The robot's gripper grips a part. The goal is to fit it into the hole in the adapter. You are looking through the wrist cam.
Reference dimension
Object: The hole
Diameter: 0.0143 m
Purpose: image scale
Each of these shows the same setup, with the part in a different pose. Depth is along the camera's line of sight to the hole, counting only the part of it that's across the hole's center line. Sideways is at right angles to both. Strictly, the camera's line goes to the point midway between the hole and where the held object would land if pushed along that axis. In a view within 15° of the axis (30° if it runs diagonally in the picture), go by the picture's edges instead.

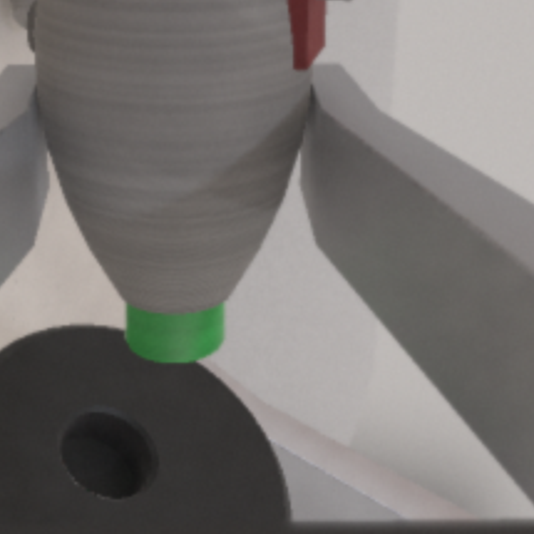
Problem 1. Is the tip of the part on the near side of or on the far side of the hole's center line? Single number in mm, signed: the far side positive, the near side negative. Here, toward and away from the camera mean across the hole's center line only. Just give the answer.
+2.9
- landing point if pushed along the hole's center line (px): (111, 434)
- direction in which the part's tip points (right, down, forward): [0.00, 0.95, 0.32]
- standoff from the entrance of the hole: 23.3 mm

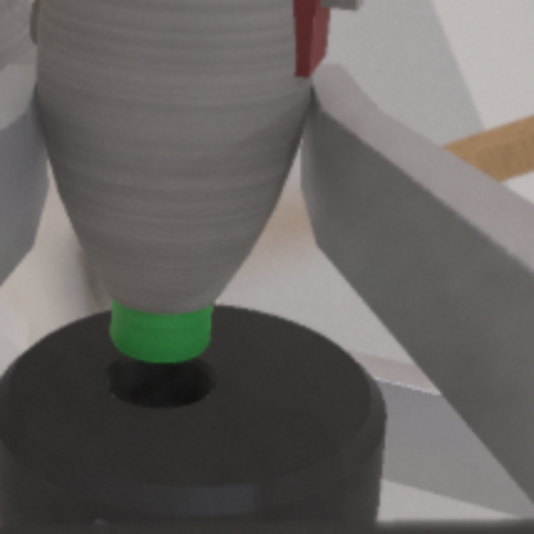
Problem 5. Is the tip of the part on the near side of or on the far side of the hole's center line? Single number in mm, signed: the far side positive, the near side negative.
+0.4
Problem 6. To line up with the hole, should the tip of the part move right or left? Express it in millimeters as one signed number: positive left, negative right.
-0.1
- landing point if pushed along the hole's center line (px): (159, 377)
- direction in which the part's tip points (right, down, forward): [-0.06, 0.95, 0.31]
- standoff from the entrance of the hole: 5.7 mm

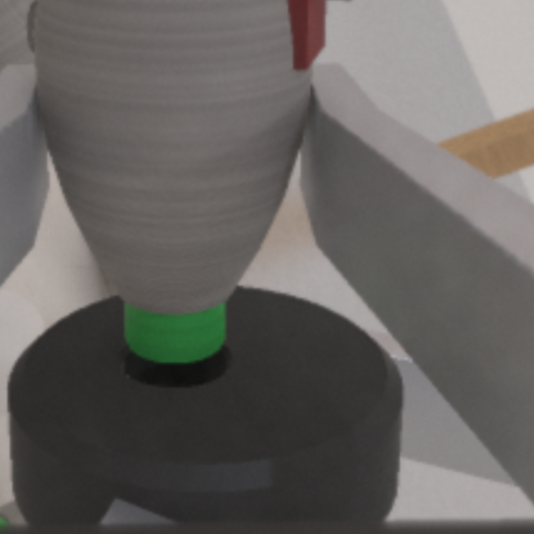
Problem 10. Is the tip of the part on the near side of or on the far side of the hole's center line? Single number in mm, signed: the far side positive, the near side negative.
0.0
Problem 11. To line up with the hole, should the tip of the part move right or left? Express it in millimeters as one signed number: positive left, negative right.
0.0
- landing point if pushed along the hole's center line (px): (175, 358)
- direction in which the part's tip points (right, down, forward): [0.00, 0.95, 0.32]
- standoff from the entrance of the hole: 2.9 mm

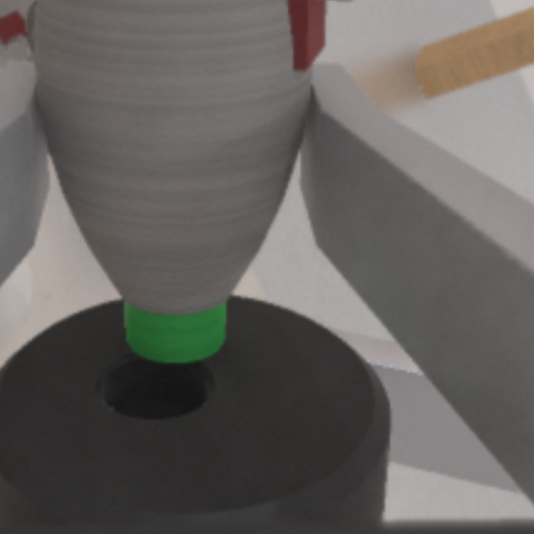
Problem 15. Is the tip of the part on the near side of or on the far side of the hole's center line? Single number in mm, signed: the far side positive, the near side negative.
+6.6
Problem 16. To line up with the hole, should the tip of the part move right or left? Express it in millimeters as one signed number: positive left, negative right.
+2.8
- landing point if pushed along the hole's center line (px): (175, 354)
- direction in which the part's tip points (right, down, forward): [0.00, 0.95, 0.32]
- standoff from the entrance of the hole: 2.5 mm

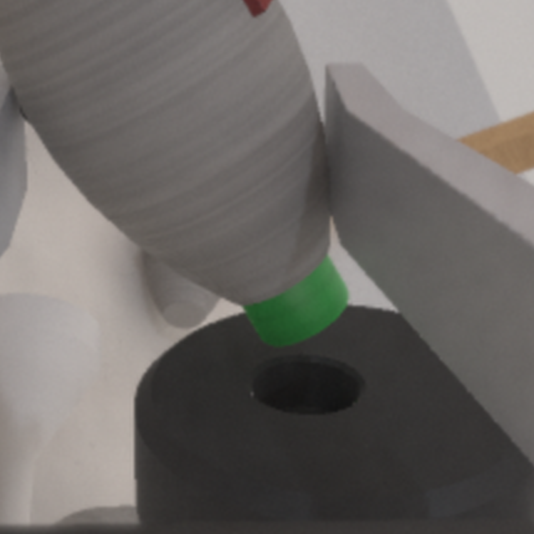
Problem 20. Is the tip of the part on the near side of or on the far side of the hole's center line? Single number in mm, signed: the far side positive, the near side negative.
+5.4
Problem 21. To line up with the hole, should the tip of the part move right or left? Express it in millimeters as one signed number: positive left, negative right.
-0.3
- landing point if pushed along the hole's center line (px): (304, 363)
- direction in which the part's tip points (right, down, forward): [0.50, 0.84, 0.24]
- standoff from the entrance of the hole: 7.0 mm

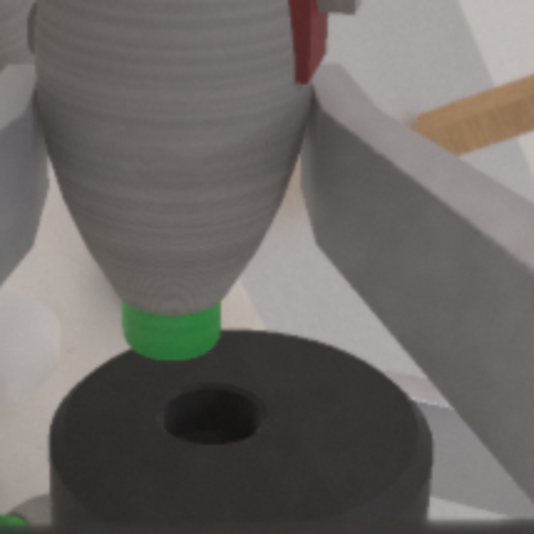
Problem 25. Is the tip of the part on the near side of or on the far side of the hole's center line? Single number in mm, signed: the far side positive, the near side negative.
+0.4
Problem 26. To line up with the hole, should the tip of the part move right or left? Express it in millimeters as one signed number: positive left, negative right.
-5.7
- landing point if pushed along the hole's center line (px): (171, 410)
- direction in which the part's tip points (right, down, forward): [-0.02, 0.92, 0.38]
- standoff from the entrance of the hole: 12.0 mm
